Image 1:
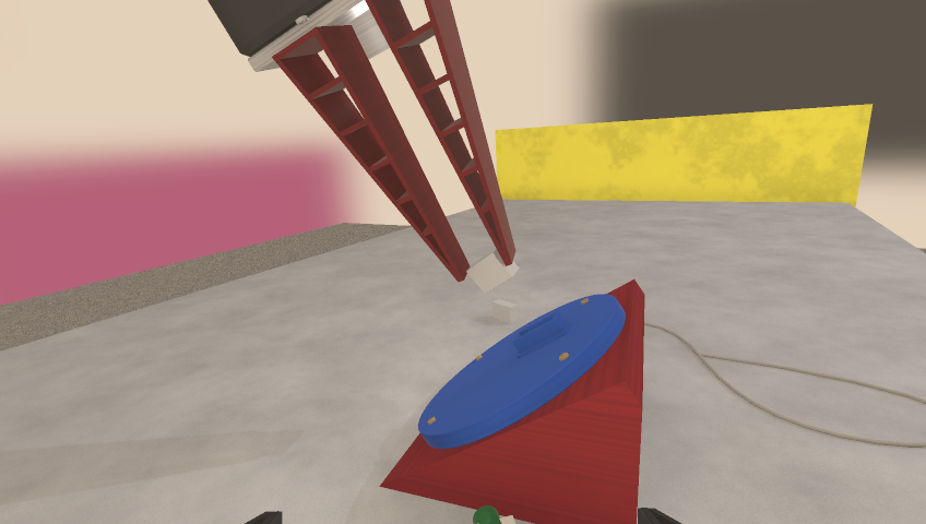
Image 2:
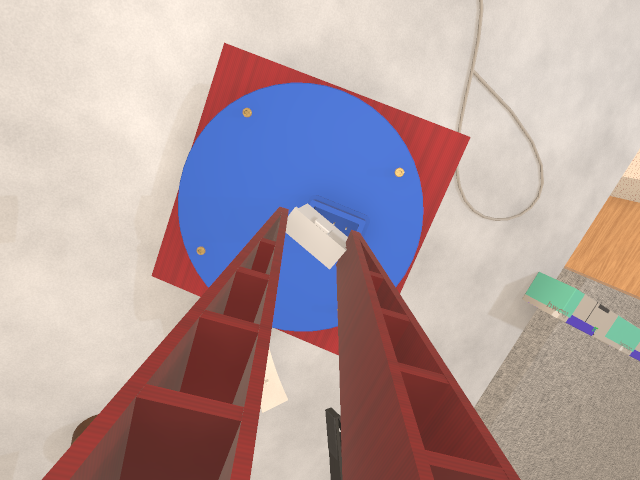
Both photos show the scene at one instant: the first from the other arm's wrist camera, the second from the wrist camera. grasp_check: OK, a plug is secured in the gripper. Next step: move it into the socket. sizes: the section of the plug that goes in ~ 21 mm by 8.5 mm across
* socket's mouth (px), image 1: [535, 326]
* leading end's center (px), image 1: [502, 281]
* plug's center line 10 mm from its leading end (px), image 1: [489, 266]
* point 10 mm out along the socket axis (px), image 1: [524, 309]
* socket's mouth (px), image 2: [333, 224]
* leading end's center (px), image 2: [322, 229]
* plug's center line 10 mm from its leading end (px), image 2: [316, 235]
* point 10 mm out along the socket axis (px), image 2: [331, 227]
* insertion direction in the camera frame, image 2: [0.12, -0.15, 0.98]
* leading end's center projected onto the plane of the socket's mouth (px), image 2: [329, 221]
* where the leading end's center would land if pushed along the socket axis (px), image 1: [532, 327]
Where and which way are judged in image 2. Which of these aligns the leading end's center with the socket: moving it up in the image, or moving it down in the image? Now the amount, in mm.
1.2 mm down
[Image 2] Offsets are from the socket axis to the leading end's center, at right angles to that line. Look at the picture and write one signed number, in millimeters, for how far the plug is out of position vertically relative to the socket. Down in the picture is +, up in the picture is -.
-1.2 mm
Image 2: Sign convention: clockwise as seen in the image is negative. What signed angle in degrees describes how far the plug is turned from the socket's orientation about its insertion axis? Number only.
-18
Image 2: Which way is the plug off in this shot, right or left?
It's off to the left.
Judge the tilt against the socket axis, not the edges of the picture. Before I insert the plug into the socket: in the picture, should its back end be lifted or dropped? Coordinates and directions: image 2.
Lifted
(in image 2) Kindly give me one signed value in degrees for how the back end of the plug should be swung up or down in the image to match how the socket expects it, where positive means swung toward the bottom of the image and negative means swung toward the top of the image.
-4°
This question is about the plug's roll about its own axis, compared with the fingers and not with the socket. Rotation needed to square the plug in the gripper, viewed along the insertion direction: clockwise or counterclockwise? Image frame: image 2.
Counterclockwise
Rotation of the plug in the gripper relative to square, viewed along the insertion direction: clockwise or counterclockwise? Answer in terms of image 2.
Clockwise
